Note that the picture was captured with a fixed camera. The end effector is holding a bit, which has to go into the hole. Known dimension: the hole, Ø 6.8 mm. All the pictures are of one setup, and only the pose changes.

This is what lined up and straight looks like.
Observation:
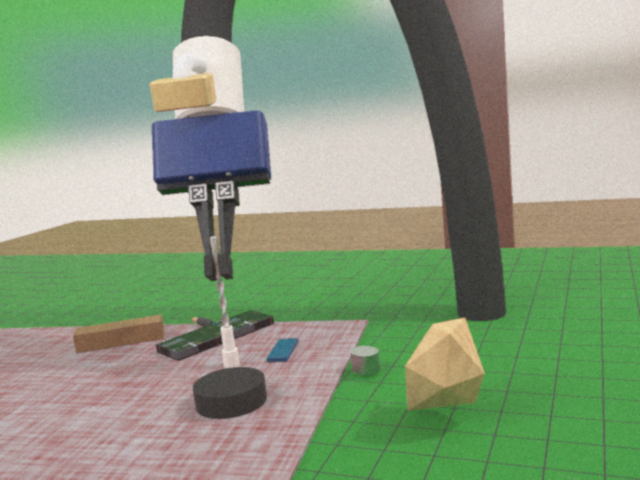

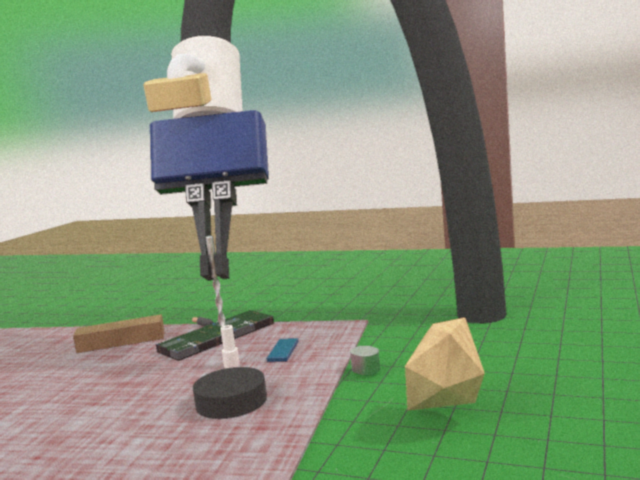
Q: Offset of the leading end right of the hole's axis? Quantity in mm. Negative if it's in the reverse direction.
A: -3.4
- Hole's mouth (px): (226, 327)
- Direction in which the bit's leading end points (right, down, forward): [0.11, 0.97, 0.20]

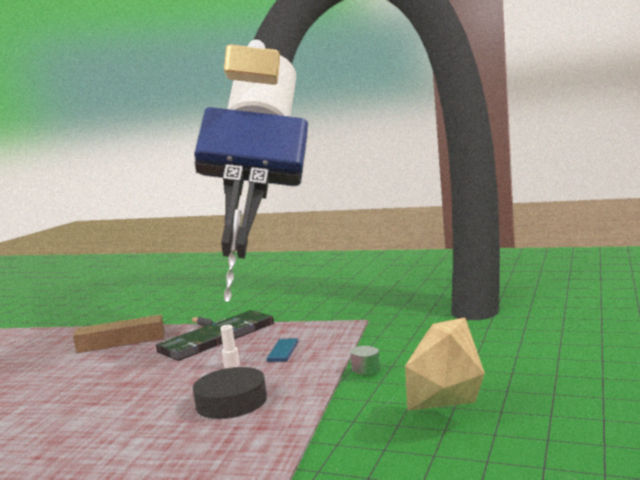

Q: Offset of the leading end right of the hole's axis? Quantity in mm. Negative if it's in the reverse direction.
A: 3.7
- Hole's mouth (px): (226, 327)
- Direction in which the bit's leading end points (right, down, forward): [-0.12, 0.99, -0.09]

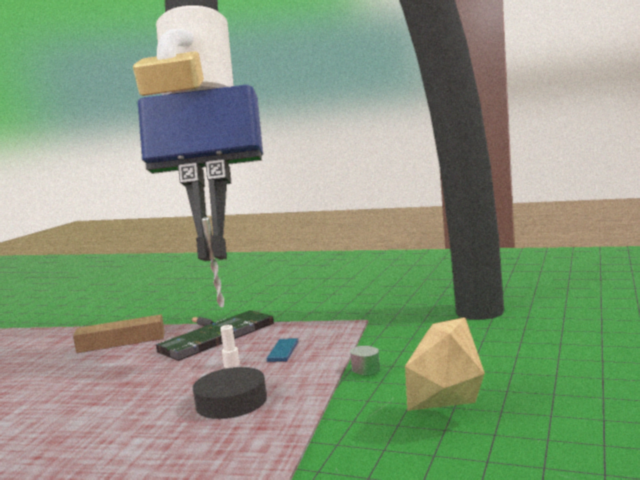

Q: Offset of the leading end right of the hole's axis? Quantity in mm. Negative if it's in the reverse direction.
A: -1.7
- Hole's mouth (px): (226, 327)
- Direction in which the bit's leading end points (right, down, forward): [0.12, 0.95, 0.30]

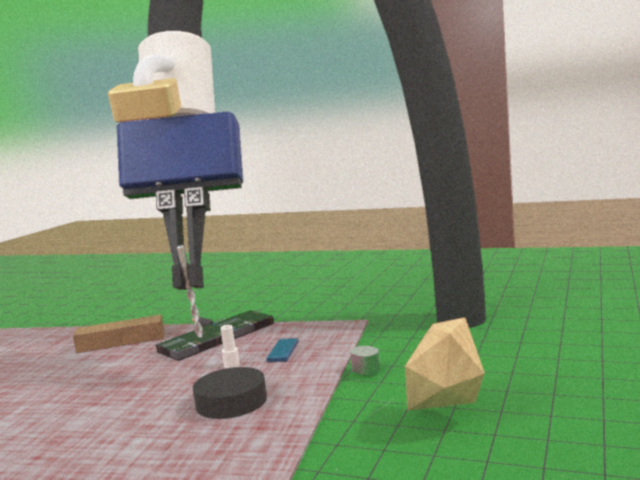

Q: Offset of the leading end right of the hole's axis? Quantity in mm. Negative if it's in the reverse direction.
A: -24.3
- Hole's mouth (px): (226, 327)
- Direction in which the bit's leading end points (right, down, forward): [0.15, 0.96, 0.25]

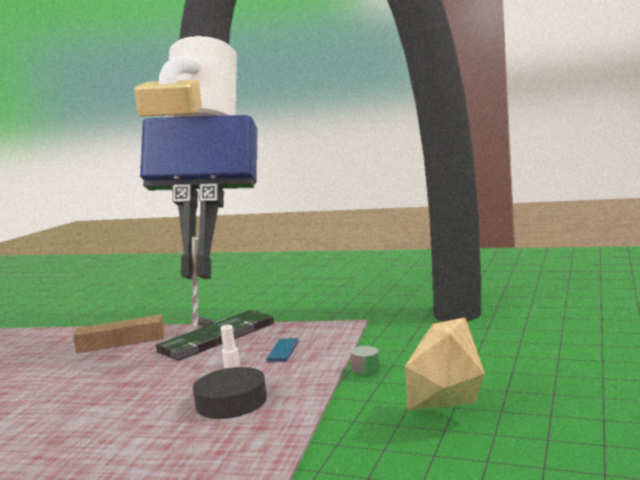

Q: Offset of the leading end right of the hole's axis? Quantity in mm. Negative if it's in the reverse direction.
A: -27.8
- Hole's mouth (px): (226, 327)
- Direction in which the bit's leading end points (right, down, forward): [-0.05, 0.98, 0.21]

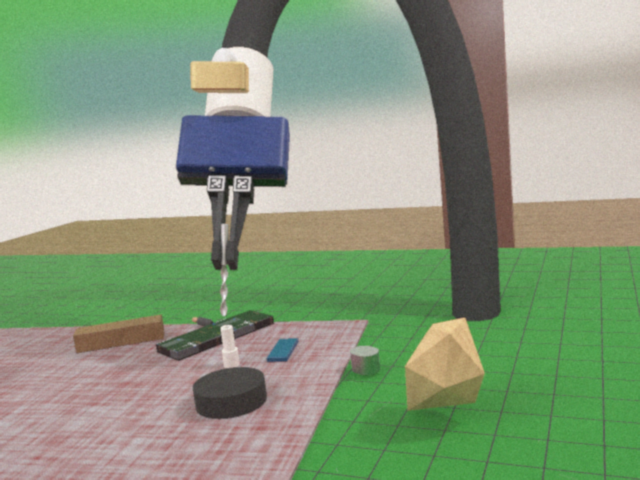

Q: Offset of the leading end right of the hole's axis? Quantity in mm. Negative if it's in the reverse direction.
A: -0.9
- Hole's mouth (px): (226, 327)
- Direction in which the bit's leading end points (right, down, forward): [-0.02, 1.00, 0.03]

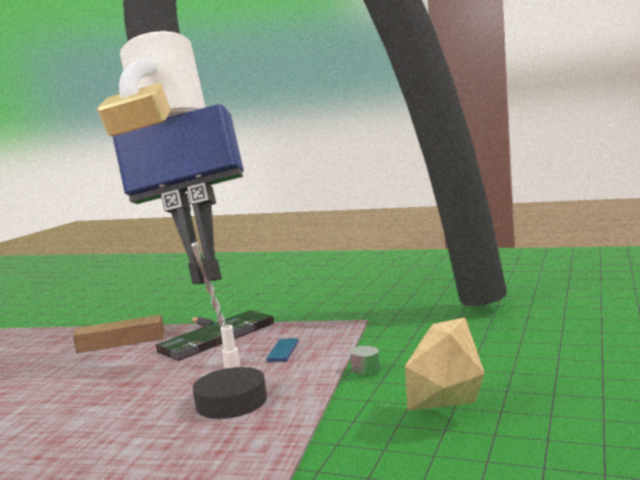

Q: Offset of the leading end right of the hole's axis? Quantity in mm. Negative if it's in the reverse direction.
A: -2.8
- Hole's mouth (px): (226, 327)
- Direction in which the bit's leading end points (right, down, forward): [0.25, 0.91, 0.33]
